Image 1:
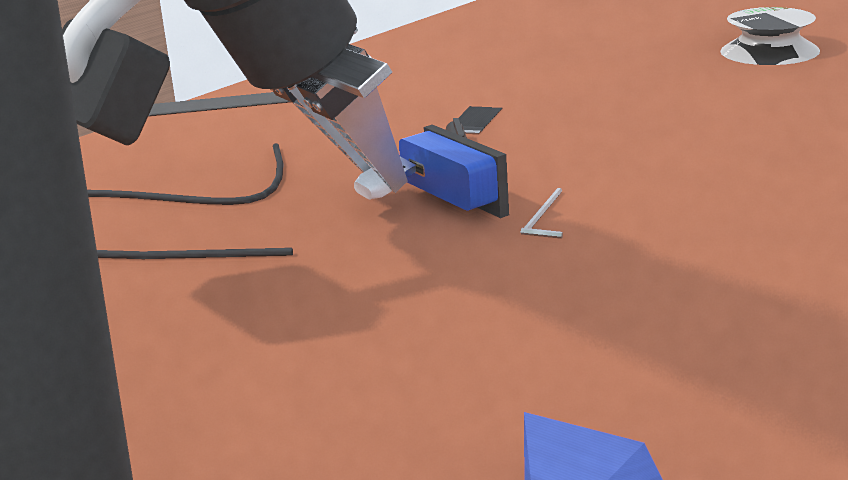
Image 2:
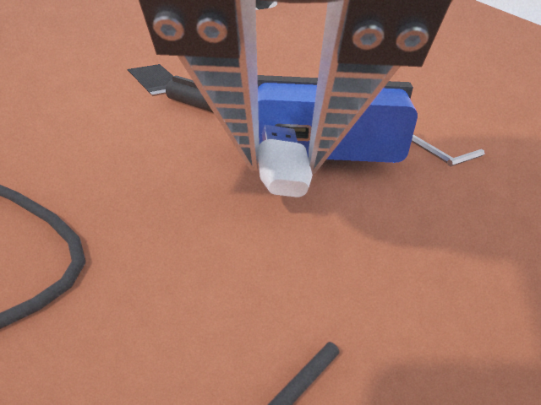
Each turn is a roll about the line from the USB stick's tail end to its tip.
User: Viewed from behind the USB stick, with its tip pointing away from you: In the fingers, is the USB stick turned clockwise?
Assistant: yes
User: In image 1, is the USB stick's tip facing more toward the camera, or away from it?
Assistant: away
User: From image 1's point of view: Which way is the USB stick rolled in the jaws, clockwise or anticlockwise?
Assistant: clockwise
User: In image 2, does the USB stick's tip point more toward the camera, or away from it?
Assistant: away
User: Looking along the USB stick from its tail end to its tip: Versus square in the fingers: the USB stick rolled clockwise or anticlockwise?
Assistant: clockwise
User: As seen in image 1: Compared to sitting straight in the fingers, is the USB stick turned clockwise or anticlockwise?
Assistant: clockwise
